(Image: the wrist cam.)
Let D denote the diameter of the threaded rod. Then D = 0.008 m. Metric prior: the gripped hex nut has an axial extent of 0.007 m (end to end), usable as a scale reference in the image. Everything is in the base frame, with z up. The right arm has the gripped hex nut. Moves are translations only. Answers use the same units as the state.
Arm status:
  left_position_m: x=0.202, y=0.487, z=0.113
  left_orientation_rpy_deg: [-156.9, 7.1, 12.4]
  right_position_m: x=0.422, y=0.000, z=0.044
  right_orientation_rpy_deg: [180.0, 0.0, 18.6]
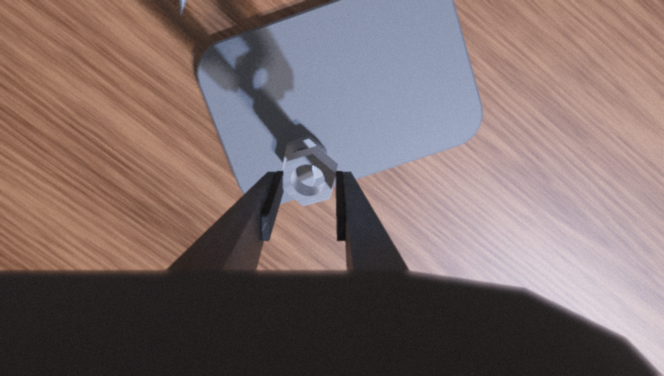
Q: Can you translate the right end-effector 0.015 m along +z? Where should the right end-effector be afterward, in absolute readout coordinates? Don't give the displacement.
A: x=0.422, y=0.000, z=0.059
